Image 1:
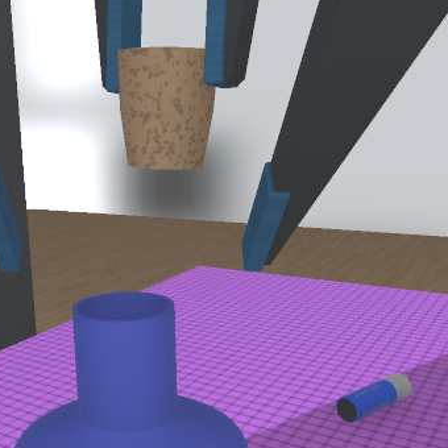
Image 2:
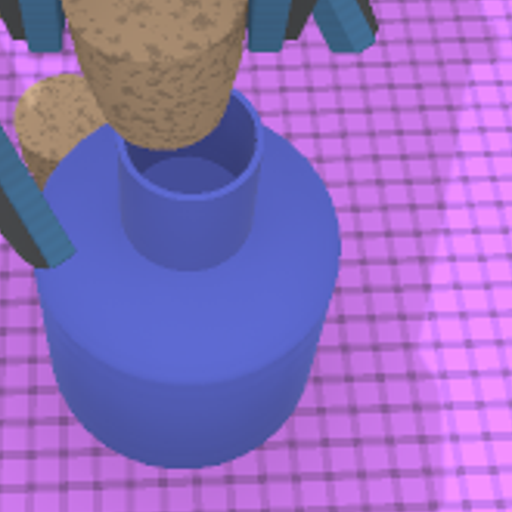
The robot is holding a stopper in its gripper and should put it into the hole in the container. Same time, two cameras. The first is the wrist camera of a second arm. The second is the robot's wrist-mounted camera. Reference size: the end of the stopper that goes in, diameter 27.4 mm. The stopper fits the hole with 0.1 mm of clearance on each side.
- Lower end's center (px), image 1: [165, 165]
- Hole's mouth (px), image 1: [123, 305]
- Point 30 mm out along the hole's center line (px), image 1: [118, 206]
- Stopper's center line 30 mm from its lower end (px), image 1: [167, 61]
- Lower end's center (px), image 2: [164, 94]
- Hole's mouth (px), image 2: [190, 135]
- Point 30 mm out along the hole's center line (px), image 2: [194, 54]
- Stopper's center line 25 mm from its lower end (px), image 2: [157, 11]
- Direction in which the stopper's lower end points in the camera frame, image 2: [0.05, 0.56, 0.82]
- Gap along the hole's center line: 40.4 mm
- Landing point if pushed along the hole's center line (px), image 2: [163, 202]
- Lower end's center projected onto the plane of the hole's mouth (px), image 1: [168, 295]
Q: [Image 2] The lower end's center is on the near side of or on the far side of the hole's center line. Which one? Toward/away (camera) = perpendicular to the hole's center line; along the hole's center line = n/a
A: Near side
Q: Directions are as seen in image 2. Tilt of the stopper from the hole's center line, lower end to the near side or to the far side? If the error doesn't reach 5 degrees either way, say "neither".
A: neither
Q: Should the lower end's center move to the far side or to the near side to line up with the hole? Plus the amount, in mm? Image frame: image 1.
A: Near side, 9.2 mm
